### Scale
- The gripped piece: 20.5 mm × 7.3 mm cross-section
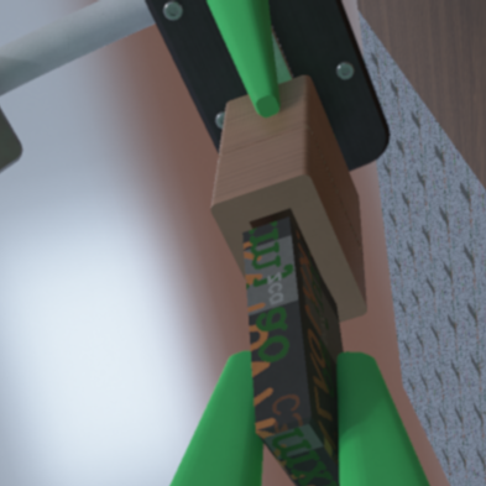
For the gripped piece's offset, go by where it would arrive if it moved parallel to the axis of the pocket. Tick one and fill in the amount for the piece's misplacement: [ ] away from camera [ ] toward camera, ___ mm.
Toward camera, 19.2 mm
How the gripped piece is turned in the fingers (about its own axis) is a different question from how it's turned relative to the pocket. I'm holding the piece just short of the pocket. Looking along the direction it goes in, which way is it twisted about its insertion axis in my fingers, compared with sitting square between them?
Counterclockwise
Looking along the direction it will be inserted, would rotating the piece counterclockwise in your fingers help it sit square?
No
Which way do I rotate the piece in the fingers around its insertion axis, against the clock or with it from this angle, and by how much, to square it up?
With the clock, 21.5°
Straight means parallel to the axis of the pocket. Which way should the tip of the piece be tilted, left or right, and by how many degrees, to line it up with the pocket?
Right, 5.5 degrees
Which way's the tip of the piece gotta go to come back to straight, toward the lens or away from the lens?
Away
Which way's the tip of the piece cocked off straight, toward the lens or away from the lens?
Toward
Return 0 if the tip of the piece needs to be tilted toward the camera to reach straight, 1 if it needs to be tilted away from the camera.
1
